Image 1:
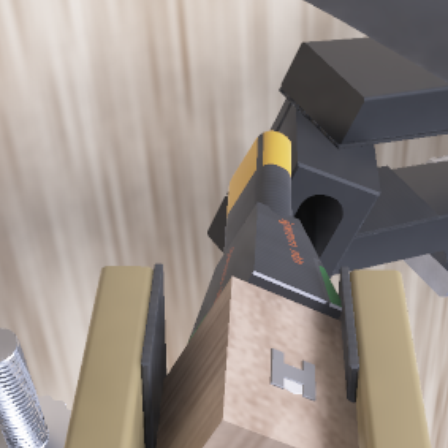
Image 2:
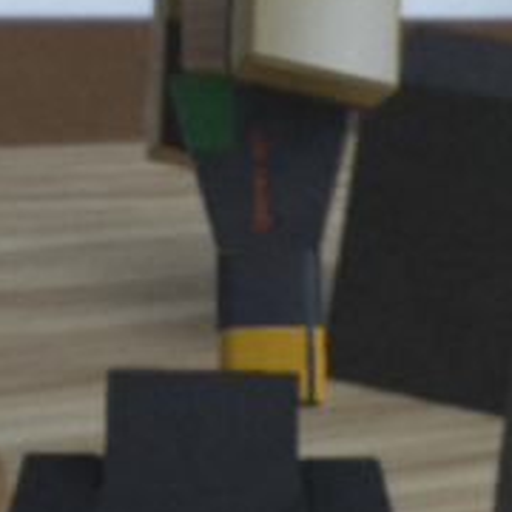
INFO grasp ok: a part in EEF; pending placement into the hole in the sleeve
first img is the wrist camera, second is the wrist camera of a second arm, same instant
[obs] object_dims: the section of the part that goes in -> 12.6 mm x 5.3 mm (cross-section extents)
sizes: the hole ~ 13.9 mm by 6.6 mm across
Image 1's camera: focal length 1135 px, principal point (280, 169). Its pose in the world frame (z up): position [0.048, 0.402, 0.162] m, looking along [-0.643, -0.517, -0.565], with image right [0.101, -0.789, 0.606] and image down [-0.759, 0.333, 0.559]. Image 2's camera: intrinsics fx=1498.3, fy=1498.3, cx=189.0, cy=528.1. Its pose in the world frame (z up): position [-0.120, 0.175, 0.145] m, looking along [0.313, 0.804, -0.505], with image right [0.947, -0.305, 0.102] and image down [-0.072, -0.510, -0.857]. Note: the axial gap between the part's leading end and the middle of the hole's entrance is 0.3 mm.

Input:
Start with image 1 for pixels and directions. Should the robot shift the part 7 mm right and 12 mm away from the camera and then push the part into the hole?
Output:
No. Turn the part 4° counterclockwise, as seen from its tail end. Then make that move, and guide it straight in.

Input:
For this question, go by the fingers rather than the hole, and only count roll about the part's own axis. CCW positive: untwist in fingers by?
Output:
+27°

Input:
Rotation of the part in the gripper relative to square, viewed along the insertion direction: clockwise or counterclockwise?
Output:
Clockwise
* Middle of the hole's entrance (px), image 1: (309, 232)
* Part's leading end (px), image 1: (260, 164)
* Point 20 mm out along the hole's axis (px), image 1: (313, 321)
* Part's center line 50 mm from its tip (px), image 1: (249, 431)
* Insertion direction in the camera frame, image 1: [0.00, -0.54, 0.84]
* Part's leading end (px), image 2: (271, 404)
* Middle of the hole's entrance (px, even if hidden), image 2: (202, 383)
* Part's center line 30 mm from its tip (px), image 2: (266, 161)
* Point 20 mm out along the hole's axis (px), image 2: (205, 209)
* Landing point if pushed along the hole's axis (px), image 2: (271, 407)
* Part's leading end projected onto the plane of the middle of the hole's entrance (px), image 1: (260, 163)
